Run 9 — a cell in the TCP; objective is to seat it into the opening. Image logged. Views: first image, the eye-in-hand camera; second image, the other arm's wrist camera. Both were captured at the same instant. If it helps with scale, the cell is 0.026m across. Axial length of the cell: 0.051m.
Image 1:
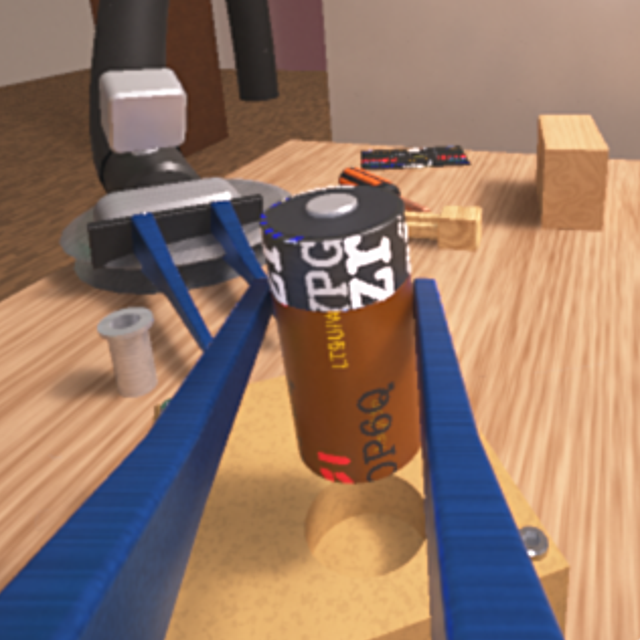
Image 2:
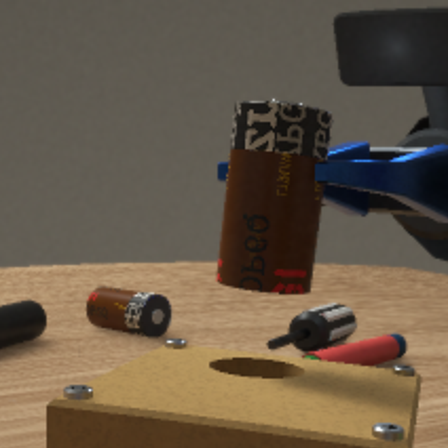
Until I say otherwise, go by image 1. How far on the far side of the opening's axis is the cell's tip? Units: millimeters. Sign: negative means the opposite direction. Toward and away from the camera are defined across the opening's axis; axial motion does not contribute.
0

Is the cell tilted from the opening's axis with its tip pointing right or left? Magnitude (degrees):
right, 3.1°

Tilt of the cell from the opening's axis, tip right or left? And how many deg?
right, 3.1°

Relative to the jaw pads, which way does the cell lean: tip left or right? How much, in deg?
right, 5.1°
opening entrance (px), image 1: [367, 519]
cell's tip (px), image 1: [361, 434]
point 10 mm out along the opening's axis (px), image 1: [364, 483]
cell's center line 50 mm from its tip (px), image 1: [332, 208]
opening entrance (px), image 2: [256, 367]
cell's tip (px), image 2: [263, 286]
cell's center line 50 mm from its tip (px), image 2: [284, 107]
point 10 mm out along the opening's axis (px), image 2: [259, 332]
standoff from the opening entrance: 23 mm
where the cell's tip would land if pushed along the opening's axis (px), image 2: [257, 367]
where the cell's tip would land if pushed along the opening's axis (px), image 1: [367, 520]
